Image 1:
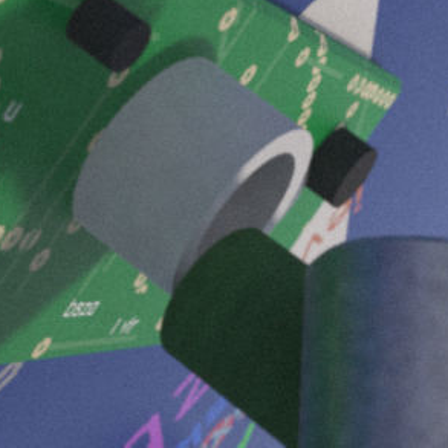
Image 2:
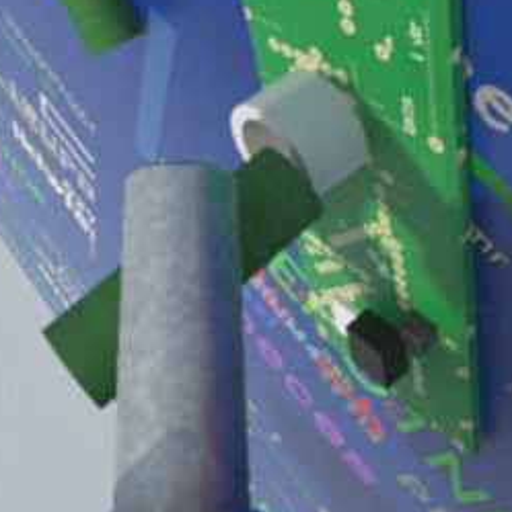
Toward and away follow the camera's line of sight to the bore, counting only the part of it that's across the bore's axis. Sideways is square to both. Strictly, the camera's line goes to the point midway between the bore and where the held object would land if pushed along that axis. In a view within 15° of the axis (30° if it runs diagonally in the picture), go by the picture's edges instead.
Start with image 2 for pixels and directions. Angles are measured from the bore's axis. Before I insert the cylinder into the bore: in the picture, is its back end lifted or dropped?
Dropped
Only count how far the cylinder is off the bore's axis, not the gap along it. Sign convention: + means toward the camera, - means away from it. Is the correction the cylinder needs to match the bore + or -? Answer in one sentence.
The correction is -.
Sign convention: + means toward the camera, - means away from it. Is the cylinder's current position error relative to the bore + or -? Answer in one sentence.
The error is +.
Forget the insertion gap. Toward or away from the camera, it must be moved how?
Away from the camera
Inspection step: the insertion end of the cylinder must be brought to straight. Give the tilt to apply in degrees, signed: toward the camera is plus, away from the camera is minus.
-9°
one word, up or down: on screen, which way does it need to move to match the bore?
up
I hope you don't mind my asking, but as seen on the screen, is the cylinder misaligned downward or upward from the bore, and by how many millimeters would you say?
Downward, 3.9 mm
